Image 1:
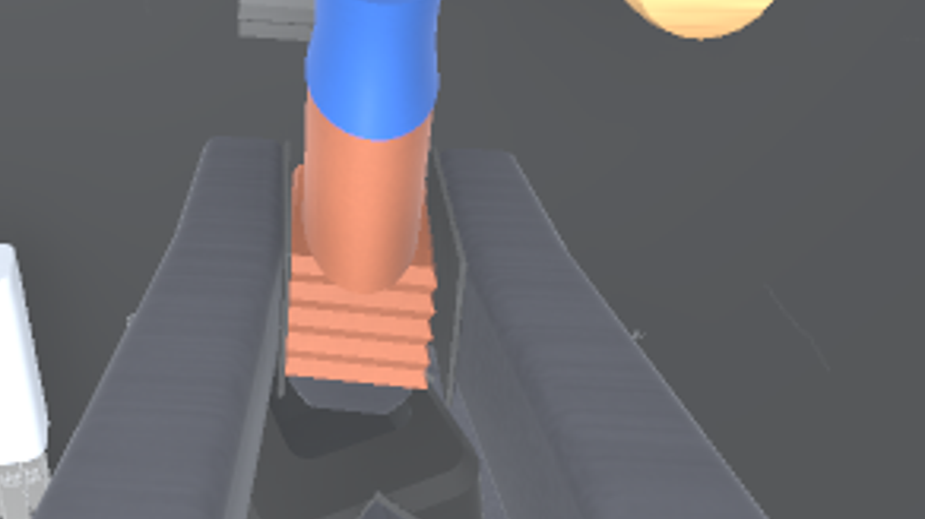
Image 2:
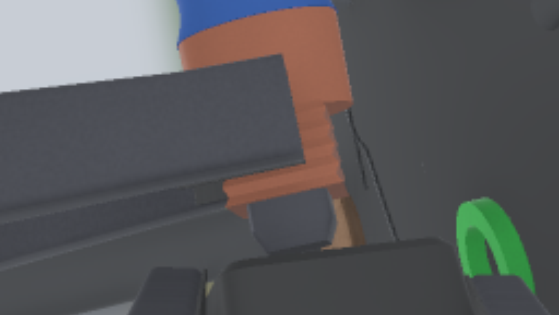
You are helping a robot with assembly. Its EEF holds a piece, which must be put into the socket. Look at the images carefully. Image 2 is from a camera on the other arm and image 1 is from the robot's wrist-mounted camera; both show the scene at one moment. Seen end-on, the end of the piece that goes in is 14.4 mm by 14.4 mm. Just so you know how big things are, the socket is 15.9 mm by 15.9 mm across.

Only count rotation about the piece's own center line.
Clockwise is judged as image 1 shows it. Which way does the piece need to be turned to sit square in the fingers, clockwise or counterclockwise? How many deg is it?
4° counterclockwise
